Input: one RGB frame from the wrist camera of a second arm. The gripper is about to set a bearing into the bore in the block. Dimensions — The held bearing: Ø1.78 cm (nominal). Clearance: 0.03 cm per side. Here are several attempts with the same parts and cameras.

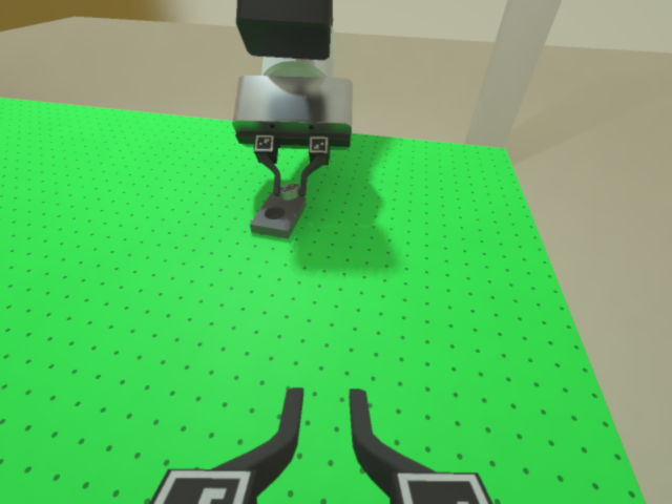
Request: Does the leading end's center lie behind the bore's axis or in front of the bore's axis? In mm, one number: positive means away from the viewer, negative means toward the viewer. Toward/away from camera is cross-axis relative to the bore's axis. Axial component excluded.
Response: 5
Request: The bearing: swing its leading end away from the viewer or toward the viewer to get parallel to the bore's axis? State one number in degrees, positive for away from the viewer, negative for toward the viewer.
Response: 12
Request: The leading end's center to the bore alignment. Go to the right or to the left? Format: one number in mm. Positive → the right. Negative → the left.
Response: -17
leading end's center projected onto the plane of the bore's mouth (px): (292, 208)
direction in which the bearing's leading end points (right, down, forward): [0.24, 0.80, 0.55]
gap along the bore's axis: 14 mm

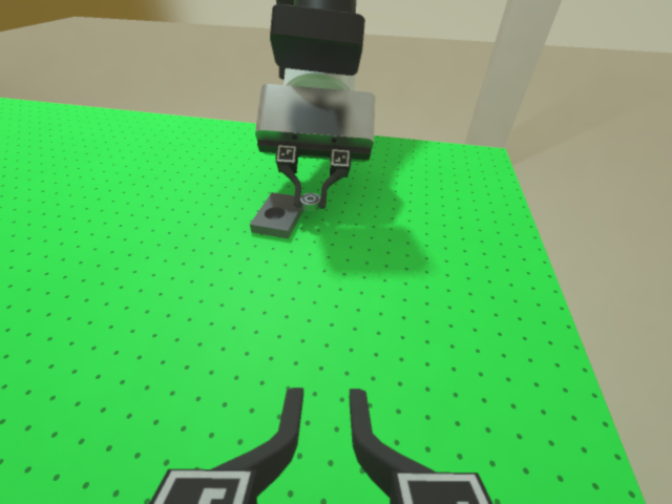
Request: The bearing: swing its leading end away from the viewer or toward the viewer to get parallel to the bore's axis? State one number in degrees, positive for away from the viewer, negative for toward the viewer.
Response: 0
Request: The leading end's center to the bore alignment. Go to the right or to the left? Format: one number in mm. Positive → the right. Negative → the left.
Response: -32
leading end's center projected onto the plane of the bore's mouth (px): (310, 211)
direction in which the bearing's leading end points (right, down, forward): [-0.02, 0.73, 0.69]
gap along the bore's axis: 6 mm

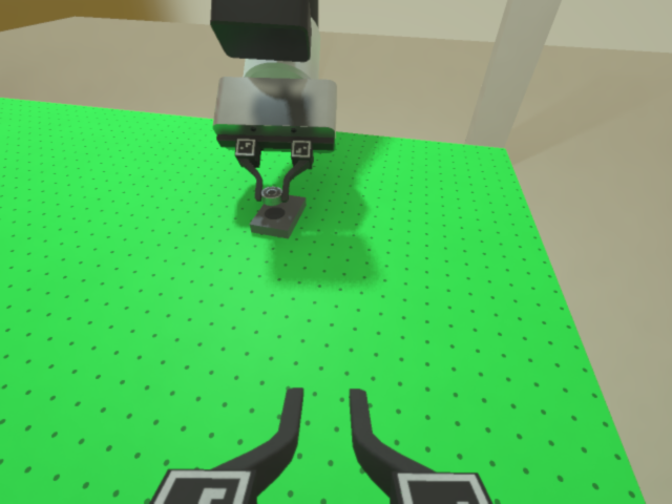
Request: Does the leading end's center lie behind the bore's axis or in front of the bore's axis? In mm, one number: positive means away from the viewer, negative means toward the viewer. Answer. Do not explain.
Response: 0
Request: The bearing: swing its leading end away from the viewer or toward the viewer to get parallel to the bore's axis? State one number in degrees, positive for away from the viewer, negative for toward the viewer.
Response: 0
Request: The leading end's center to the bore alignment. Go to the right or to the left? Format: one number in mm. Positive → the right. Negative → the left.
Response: 0
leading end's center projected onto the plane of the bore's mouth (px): (274, 213)
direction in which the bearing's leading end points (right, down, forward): [-0.02, 0.73, 0.69]
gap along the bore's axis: 15 mm

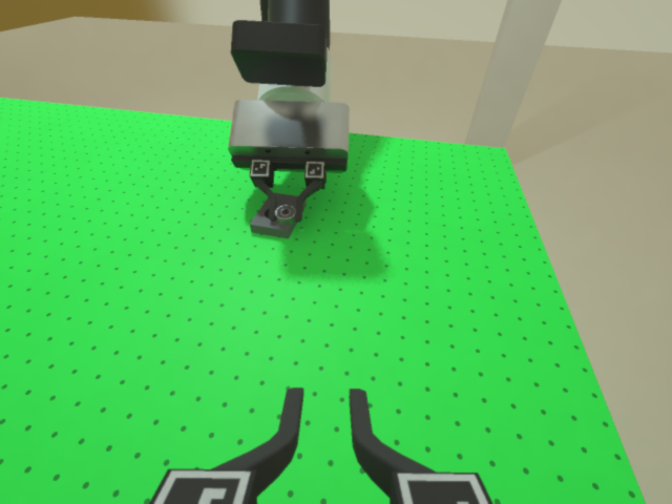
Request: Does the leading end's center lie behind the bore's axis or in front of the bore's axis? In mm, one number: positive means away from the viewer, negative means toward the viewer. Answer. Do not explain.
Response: -11
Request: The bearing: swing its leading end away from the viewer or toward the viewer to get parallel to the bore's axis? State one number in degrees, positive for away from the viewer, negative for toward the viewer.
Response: -7
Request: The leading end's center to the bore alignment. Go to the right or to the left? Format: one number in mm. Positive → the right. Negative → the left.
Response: -10
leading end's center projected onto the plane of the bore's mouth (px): (286, 219)
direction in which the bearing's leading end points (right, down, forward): [0.00, 0.63, 0.77]
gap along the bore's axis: 1 mm
